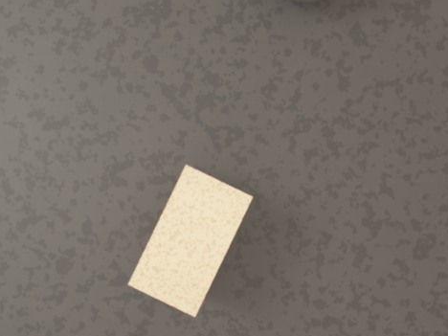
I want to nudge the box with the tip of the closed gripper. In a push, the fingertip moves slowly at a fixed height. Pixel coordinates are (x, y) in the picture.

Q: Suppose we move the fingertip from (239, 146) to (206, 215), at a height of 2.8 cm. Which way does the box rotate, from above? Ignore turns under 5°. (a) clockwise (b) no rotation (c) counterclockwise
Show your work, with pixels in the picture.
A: In the picture, it goes mostly down.
The center of mass is at (192, 236).
The push's line passes through the center of mass.
Pushing down, through the center of mass, slides it with almost no turn.
Answer: b
